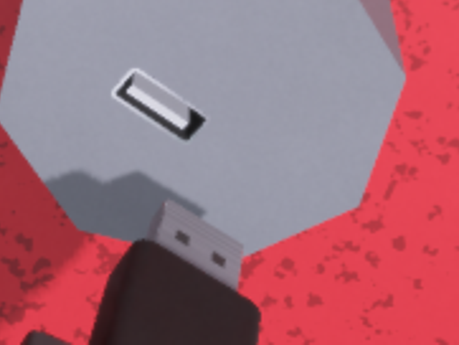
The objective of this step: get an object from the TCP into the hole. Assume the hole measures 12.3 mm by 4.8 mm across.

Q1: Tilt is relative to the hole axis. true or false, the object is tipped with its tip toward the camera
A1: false
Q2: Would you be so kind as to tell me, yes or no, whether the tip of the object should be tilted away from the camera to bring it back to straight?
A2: No
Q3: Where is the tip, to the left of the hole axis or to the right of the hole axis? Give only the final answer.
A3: Right
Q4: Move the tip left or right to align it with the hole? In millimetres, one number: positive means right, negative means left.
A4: -6.3
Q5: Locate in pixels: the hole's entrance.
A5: (160, 106)
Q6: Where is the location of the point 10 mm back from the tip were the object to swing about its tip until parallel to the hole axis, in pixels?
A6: (194, 289)
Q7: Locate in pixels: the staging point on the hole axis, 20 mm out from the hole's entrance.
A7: (149, 206)
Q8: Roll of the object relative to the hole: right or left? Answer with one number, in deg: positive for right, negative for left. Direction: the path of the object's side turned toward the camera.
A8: -7
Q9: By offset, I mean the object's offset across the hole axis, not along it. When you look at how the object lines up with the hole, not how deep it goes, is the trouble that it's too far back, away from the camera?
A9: Yes
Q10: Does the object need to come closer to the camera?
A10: Yes.
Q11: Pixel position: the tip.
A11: (197, 232)
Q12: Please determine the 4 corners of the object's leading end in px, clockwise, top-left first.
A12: (167, 196), (245, 244), (227, 267), (149, 220)
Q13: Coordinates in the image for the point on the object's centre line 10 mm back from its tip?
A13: (186, 284)
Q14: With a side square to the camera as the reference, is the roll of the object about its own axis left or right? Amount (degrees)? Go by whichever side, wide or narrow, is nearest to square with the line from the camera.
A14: 21 deg right
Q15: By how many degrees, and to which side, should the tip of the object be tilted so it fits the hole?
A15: 5° to the left
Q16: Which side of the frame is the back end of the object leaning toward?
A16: Left
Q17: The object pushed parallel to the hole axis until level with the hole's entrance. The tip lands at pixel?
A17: (200, 181)
